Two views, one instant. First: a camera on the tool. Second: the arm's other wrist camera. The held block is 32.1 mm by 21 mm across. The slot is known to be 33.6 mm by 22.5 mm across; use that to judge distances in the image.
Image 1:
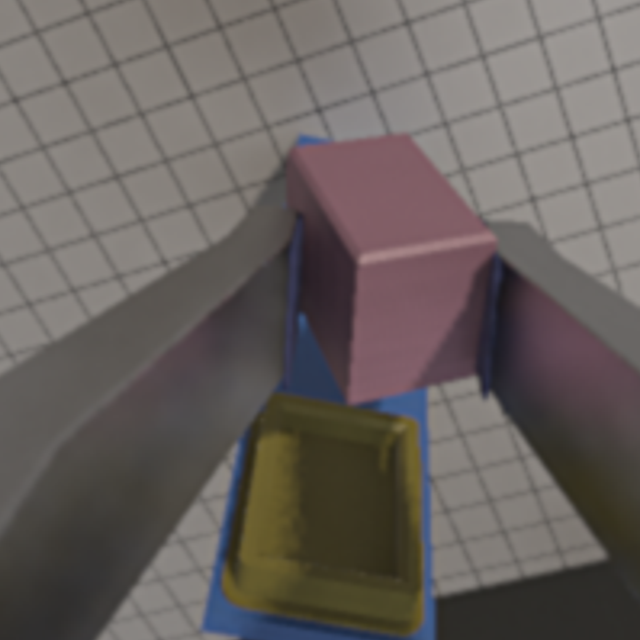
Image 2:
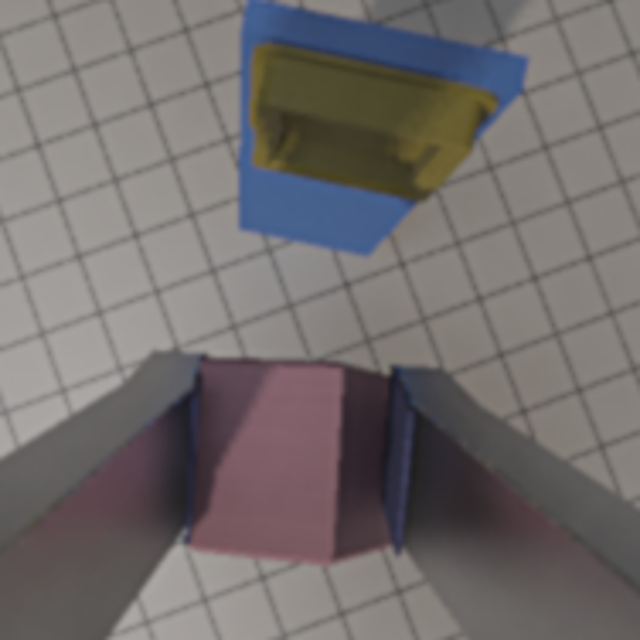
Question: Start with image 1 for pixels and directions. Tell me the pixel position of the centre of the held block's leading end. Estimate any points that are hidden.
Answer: (374, 328)
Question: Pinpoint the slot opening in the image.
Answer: (338, 483)
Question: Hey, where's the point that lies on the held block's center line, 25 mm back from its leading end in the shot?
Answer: (385, 198)
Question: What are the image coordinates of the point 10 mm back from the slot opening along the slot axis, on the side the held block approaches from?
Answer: (349, 441)
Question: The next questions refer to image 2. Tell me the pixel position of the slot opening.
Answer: (350, 158)
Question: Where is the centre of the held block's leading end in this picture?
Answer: (308, 367)
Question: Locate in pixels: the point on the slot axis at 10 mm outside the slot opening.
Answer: (336, 223)
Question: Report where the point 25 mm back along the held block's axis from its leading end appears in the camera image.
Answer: (298, 536)
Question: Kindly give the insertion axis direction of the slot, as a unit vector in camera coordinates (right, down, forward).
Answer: [0.21, -0.97, 0.08]
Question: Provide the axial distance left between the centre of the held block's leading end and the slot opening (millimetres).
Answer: 31.5 mm
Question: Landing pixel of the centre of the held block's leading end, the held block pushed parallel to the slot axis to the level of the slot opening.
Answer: (350, 164)
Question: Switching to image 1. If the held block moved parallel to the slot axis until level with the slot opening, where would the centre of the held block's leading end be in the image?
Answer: (337, 467)
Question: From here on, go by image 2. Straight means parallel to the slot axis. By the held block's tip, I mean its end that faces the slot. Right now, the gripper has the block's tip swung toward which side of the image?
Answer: Left
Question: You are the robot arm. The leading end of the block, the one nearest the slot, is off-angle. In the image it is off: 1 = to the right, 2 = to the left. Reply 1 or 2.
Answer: 2
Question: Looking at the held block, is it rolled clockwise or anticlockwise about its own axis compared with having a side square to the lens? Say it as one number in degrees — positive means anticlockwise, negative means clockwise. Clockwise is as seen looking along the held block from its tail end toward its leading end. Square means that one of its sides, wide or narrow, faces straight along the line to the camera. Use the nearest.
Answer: 19
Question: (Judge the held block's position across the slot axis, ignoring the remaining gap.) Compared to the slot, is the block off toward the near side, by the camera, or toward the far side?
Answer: Toward the far side, 3.7 mm.
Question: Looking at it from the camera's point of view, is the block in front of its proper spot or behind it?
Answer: behind
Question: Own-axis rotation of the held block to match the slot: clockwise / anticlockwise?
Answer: clockwise
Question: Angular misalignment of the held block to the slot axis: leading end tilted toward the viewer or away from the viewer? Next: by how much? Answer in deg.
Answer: away, 1 degree
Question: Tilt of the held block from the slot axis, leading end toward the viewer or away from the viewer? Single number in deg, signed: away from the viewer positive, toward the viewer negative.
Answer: 1
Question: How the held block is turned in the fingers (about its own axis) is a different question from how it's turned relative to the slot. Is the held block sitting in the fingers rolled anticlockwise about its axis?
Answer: yes
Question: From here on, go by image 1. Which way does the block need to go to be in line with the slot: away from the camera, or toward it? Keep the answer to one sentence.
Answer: It needs to go toward the camera.
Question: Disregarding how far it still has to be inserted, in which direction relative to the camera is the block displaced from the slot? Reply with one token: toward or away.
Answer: away
